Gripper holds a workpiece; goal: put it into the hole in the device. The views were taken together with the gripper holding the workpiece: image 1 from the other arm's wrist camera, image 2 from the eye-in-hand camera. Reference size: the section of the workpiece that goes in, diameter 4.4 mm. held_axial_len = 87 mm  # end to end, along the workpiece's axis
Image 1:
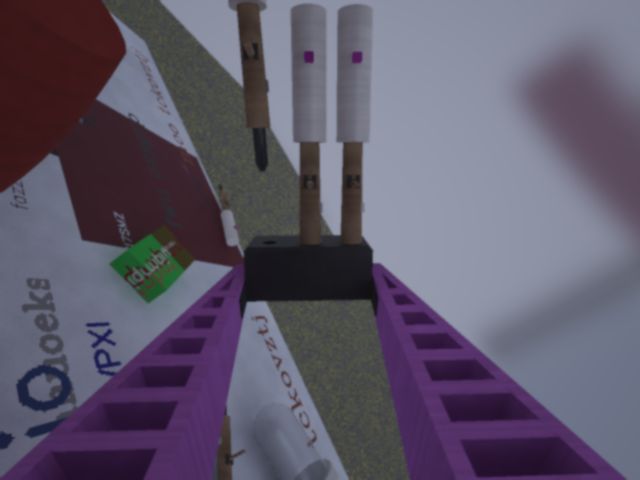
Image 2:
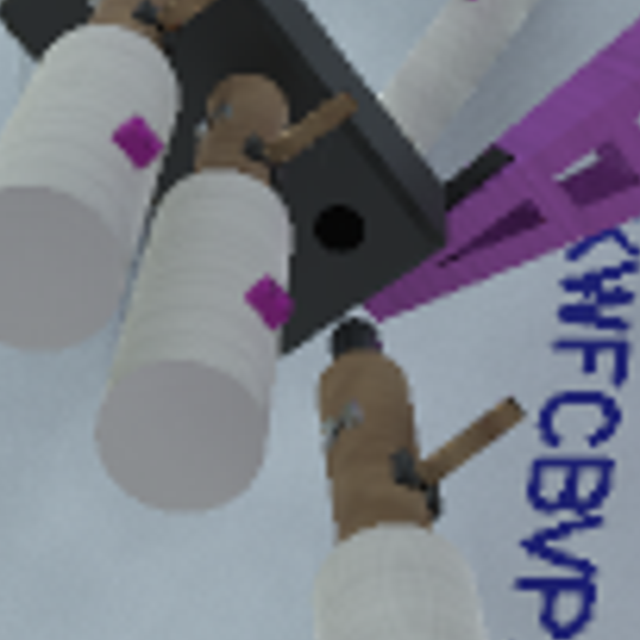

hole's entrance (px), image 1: (269, 242)
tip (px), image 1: (262, 171)
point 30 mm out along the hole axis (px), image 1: (266, 155)
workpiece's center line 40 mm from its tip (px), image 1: (250, 36)
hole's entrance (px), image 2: (339, 229)
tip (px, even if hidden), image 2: (353, 329)
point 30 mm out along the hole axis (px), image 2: (332, 347)
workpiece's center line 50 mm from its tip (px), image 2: (396, 610)
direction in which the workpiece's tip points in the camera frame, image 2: [-0.12, -0.47, 0.88]
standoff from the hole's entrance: 24.9 mm
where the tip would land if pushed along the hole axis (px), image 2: (357, 233)
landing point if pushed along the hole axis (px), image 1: (265, 243)
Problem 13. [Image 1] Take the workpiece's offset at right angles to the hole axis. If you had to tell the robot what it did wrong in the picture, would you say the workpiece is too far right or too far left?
I'd say it's too far left.
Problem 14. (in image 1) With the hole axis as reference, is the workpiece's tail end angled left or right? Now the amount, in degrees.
left, 2.9°
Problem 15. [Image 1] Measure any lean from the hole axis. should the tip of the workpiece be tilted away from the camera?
no
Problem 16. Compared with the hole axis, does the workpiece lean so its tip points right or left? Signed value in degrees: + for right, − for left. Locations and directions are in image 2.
-4.2
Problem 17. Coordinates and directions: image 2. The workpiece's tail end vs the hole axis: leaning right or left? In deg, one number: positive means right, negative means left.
4.2
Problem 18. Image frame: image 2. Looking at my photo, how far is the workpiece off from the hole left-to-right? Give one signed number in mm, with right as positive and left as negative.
+1.7 mm
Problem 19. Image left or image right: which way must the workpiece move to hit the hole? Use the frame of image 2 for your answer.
Image left
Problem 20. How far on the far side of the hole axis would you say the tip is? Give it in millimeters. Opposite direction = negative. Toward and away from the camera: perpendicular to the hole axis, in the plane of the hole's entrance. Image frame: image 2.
0.3
